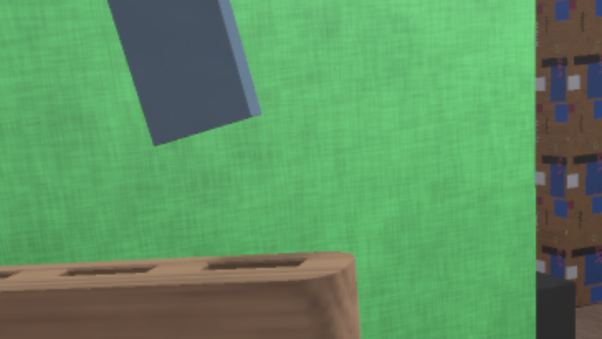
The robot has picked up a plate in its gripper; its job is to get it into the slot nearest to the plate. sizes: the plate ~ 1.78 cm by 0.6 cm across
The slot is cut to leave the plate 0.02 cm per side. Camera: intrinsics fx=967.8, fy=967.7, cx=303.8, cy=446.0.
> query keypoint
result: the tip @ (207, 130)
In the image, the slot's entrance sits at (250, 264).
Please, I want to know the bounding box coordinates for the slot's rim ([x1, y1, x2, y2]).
[195, 258, 305, 270]
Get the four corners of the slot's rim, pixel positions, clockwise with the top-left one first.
(195, 270), (208, 262), (305, 258), (296, 266)
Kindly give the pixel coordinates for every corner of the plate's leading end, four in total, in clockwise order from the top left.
(153, 146), (251, 117), (262, 114), (167, 143)
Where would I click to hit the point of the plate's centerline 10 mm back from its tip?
(189, 68)
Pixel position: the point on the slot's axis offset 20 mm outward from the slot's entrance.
(237, 144)
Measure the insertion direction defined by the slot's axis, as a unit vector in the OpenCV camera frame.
[0.09, 0.93, 0.36]
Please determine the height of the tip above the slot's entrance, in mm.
23
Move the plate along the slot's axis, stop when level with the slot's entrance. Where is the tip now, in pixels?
(224, 266)
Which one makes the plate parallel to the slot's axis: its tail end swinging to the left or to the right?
right
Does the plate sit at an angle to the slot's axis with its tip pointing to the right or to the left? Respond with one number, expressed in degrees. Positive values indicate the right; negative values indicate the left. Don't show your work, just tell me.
10.4
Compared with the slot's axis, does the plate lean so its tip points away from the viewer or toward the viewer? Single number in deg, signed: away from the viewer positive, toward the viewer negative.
-3.0
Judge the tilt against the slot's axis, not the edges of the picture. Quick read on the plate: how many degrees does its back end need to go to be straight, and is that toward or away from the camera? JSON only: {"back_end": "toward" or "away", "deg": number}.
{"back_end": "toward", "deg": 3.0}
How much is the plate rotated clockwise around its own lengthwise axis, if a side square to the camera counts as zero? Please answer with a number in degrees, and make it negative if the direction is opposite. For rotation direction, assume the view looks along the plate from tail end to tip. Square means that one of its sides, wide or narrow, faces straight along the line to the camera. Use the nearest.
20.2
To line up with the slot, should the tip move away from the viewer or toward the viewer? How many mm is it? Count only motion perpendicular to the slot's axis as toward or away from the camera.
1 mm toward
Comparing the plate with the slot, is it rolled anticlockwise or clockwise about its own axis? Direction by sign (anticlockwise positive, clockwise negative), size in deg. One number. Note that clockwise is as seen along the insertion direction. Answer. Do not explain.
0.0
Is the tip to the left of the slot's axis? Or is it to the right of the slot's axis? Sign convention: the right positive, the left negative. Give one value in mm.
-5
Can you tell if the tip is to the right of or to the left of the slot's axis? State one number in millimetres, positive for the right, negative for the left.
-5
